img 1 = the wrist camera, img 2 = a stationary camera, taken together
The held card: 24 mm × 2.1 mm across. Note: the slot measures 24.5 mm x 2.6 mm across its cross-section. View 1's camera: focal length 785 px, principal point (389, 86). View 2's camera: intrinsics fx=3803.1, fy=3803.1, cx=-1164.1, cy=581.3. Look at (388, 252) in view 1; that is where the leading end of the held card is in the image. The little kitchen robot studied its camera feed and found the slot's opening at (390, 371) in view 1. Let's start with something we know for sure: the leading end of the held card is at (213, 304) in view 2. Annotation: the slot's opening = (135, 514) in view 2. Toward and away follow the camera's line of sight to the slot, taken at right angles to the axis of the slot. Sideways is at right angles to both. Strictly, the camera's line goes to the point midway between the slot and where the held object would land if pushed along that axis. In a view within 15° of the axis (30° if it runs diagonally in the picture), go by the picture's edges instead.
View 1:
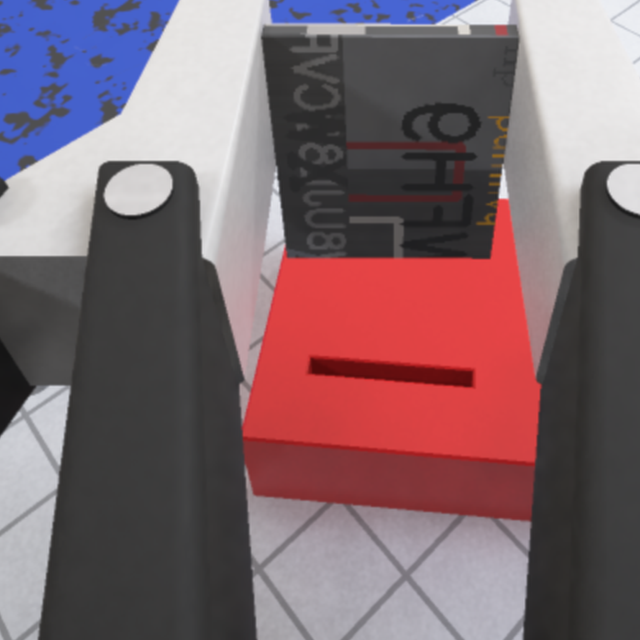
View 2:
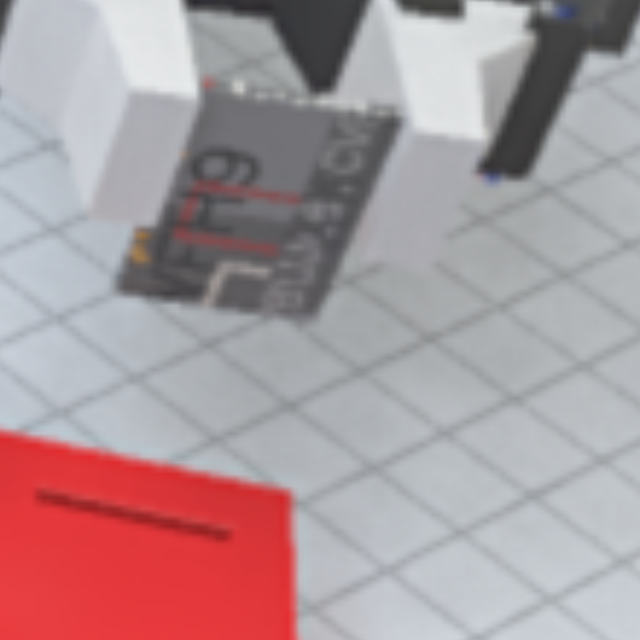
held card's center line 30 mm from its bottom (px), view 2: (293, 110)
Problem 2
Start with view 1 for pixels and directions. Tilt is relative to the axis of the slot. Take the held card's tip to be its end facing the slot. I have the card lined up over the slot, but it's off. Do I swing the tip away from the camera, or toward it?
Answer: Away from the camera.
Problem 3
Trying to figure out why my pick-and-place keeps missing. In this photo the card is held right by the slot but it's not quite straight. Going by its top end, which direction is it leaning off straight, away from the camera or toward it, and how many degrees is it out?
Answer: Away from the camera, 2°
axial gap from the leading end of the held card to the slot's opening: 32.1 mm
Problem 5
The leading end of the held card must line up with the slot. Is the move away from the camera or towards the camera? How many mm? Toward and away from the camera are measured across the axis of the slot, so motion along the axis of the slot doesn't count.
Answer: away, 2.9 mm
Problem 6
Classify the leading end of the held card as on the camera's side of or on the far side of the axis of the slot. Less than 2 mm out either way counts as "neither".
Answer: camera's side
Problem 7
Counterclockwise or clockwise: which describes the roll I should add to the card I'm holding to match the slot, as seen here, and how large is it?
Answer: Clockwise, 5°.
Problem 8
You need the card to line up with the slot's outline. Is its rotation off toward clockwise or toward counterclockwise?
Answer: It's off toward counterclockwise.
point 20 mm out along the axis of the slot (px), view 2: (182, 394)
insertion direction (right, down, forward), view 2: [-0.06, 0.73, 0.68]
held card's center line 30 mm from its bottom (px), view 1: (390, 46)
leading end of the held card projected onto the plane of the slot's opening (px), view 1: (388, 389)
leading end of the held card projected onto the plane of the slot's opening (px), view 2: (135, 499)
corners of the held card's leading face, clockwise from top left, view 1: (288, 245), (488, 246), (490, 260), (286, 259)
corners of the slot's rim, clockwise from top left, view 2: (37, 487), (233, 528), (233, 541), (37, 500)
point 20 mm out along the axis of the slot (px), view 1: (391, 291)
